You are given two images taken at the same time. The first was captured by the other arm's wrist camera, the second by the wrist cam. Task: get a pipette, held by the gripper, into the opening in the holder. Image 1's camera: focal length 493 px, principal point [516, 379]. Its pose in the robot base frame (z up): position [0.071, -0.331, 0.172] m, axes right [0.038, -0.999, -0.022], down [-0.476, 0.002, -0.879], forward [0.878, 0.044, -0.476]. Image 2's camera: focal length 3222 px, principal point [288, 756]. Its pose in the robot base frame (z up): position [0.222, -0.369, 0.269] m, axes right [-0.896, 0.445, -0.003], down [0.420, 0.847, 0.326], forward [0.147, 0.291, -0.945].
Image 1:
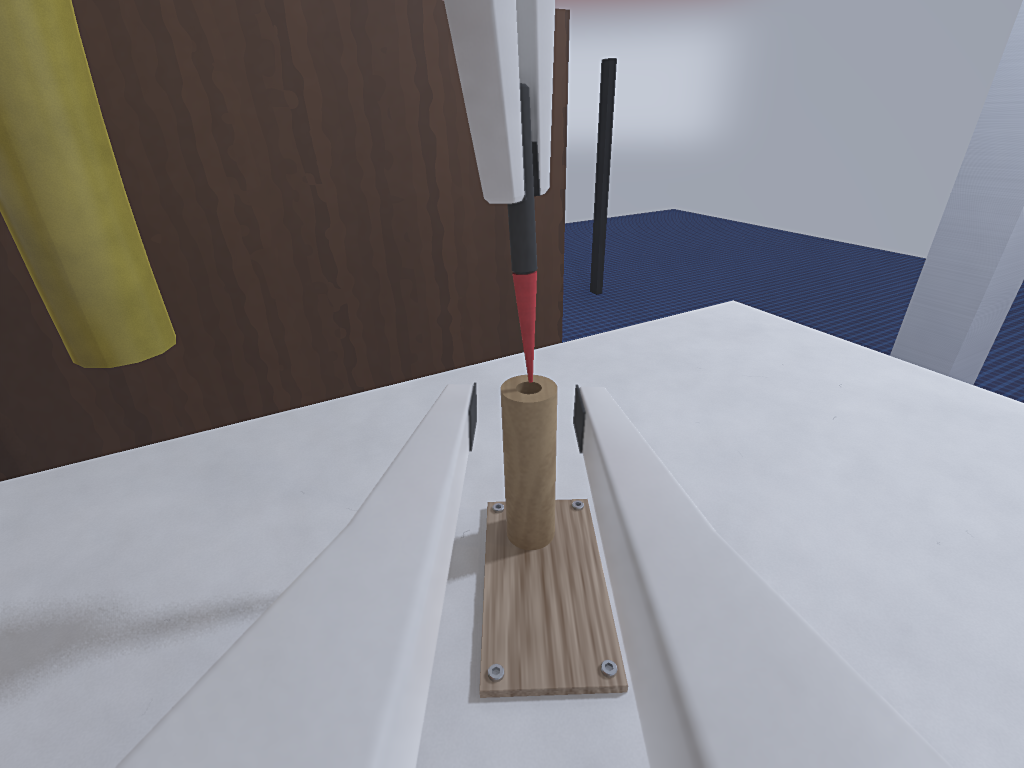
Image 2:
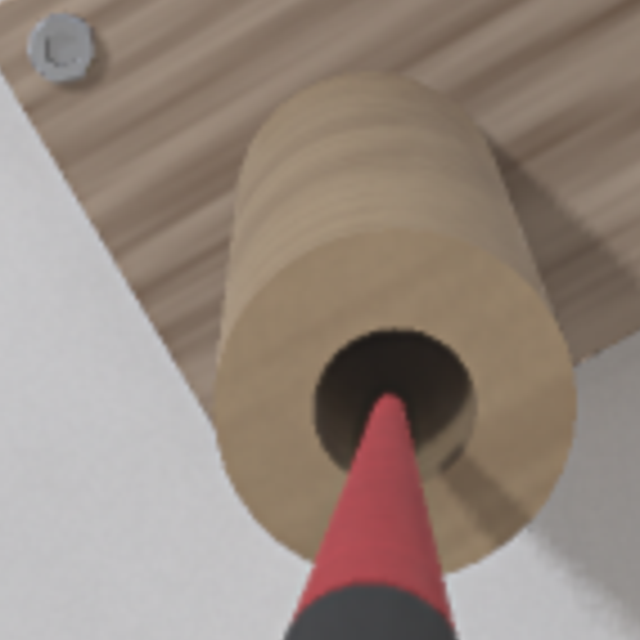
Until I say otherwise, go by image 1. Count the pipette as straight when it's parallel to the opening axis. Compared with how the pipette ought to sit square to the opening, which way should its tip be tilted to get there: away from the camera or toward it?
Away from the camera

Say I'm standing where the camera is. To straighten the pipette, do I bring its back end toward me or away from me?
Toward

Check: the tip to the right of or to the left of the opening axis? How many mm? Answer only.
Right, 0.7 mm

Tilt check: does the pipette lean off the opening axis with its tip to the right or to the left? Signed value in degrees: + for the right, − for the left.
2

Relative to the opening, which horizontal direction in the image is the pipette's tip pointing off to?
Right

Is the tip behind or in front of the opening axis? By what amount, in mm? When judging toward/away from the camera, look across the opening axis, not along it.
Behind, 0.1 mm
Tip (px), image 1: [530, 381]
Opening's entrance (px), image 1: [529, 387]
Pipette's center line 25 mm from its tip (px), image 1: [527, 318]
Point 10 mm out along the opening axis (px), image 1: [528, 364]
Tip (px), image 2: [389, 409]
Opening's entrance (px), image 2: [394, 408]
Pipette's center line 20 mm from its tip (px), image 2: [381, 518]
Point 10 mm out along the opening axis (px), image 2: [399, 447]
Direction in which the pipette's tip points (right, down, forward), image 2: [0.05, -0.39, 0.92]
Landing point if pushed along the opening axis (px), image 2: [388, 399]
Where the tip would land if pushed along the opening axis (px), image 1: [530, 387]

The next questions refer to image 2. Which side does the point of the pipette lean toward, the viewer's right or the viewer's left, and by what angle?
The viewer's right, 3°

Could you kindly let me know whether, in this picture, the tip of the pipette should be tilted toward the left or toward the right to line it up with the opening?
The tip should be tilted toward the left.
